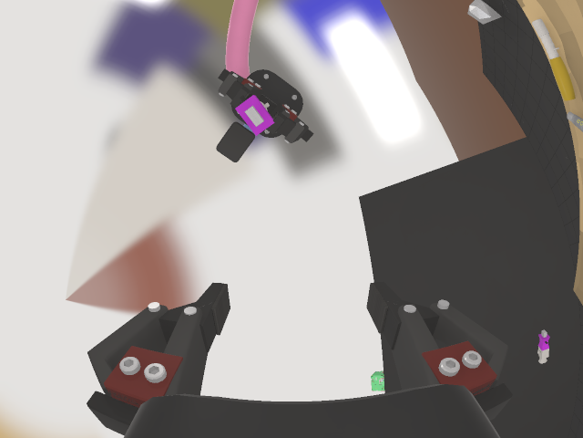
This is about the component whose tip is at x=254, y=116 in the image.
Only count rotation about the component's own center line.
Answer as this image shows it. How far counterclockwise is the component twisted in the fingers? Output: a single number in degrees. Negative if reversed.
-17

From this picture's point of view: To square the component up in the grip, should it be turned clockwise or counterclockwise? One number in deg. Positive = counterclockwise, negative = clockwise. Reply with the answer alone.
+17

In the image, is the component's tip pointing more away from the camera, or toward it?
toward
